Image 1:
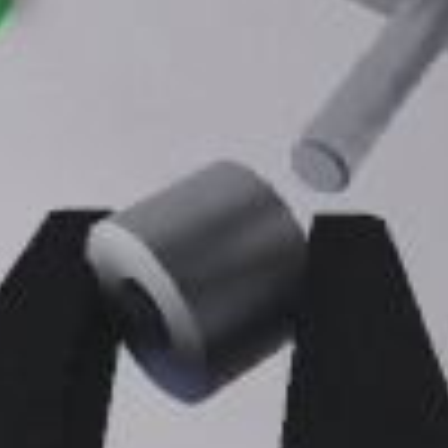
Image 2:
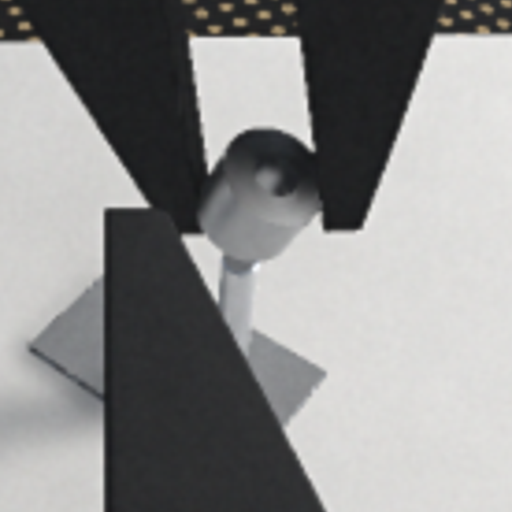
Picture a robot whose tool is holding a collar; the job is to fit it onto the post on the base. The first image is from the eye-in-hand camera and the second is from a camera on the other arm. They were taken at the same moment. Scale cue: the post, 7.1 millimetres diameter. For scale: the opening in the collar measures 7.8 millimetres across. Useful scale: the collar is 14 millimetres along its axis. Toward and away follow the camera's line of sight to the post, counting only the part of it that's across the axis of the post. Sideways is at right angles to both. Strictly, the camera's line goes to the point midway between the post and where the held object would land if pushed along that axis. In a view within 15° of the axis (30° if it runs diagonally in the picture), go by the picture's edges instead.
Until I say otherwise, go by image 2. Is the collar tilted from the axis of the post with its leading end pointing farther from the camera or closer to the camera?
Farther
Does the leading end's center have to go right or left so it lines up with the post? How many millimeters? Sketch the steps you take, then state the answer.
Leading end at (245, 215), post at (240, 258)
Gap along the axis ≈ 11.9 mm
Pushed straight on, it lands at (240, 259)
Its miss has a component of 0.0 px right
Scale that way ≈ 5.48 px/mm
Offset = 0.0 / 5.48 = 0.0 mm
Answer: 0.0 mm
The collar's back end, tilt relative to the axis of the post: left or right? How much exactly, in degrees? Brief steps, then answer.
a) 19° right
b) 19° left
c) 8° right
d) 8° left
Leading end at (245, 215)
10 mm back along its center line: (267, 186)
If it were straight, that would be at (249, 174)
The difference has a component of 18.9 px right
At about 5.99 px/mm, that's 18.9 / 5.99 = 3.2 mm
Its back end leans asin(3.2 / 10) = 19° that way, so its leading end points left
Answer: a
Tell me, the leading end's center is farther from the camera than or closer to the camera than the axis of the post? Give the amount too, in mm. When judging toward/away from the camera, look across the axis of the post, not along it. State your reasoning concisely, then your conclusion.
Image 2: leading end at (245, 215), post at (240, 258)
Image 1: leading end at (259, 247), post at (316, 169)
Let g be the gap along the axis, d the offset away from image 2's camera, and s the offset to the right in image 2
s ≈ 0.0 mm
In image 2 it looks 7.7 mm out along the axis: 0.65 g + 0.76 d = 7.7
In image 1 it looks 0.0 mm across the axis (right is positive): 0.67 d - 0.75 s = 0.0
Solving: g = 11.8 mm, d = 0.0 mm
Answer: 0.0 mm
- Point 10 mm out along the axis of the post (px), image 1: (269, 234)
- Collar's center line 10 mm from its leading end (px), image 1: (178, 295)
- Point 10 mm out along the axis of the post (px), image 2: (244, 222)
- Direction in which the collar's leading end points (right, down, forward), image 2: [-0.25, 0.53, 0.81]
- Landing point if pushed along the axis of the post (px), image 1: (315, 169)
